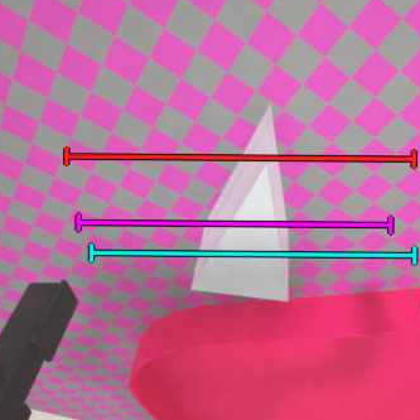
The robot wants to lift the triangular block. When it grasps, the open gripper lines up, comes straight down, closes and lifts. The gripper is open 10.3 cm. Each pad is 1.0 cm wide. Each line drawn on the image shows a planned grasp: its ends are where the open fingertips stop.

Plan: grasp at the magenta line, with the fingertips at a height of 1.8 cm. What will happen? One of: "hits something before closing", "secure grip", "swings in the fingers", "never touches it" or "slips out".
secure grip
